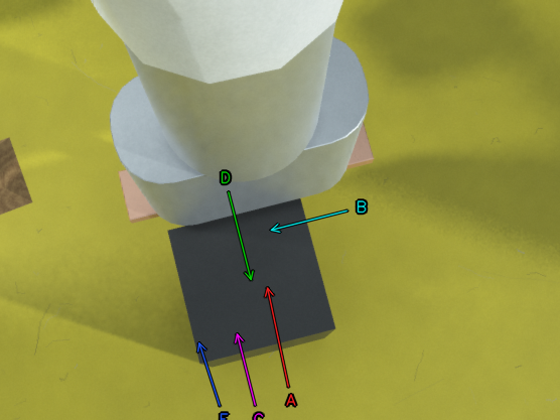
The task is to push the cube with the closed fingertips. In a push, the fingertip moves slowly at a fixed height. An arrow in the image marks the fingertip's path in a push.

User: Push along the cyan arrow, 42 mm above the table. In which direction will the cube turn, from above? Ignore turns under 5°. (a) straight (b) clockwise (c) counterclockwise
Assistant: c
